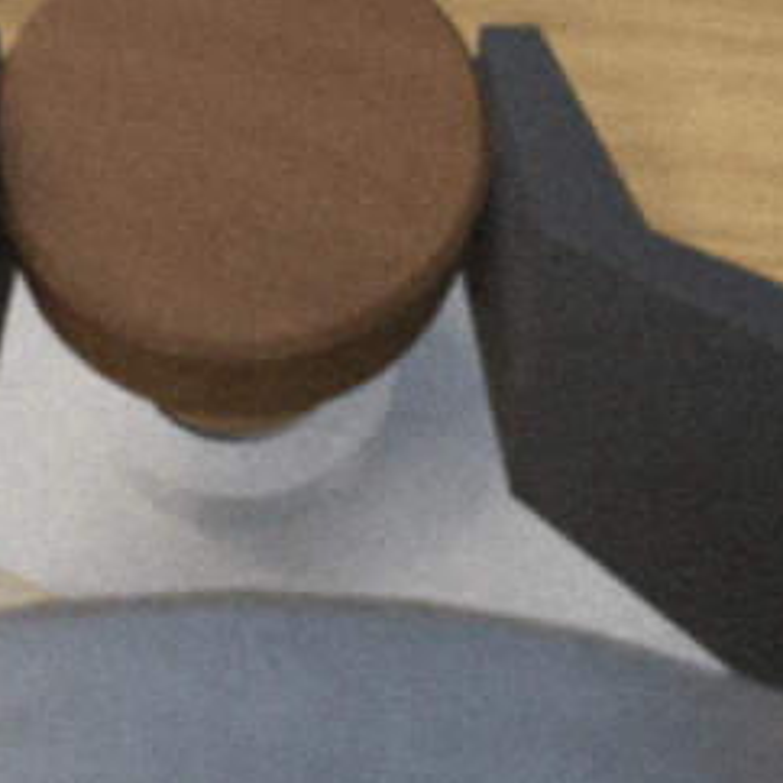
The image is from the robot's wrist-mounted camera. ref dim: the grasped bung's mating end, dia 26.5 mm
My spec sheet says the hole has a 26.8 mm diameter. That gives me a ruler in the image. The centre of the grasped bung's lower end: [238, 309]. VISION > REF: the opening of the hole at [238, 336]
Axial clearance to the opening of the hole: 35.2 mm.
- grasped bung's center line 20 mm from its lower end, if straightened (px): [234, 199]
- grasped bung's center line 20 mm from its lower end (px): [239, 216]
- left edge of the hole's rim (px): [128, 341]
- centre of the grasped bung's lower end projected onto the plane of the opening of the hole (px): [244, 451]
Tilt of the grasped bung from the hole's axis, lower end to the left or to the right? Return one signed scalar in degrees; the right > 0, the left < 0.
-1
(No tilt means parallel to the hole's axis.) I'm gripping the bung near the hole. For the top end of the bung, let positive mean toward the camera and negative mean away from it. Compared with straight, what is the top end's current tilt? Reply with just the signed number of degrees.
5
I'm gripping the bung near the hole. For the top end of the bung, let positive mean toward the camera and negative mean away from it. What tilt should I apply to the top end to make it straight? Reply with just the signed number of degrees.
-5
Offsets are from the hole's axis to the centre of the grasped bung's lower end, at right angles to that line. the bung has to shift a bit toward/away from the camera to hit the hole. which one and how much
away, 14.2 mm
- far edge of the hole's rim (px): [234, 240]
